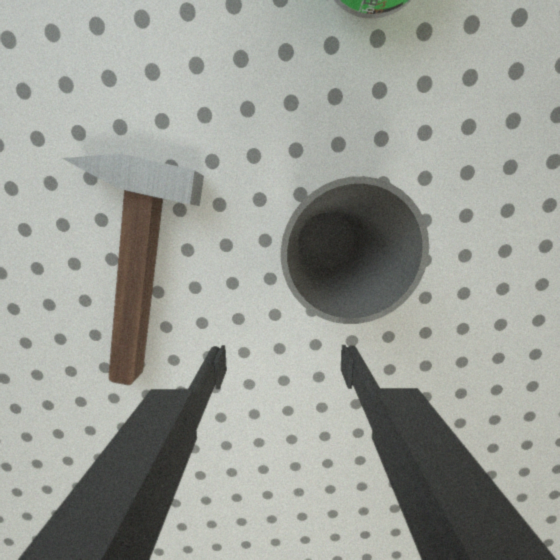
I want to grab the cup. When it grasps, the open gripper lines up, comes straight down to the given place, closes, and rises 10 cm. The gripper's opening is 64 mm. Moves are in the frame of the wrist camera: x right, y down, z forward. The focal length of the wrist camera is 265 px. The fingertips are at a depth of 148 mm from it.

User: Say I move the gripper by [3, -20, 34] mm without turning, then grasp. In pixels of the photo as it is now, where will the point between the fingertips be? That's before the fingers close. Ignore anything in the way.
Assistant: [287, 314]

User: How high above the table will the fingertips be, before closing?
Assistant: 67 mm

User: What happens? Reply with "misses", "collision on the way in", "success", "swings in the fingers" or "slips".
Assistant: collision on the way in

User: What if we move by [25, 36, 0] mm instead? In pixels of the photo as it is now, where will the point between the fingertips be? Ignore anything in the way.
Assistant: [327, 421]

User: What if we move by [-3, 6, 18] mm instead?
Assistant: [277, 358]
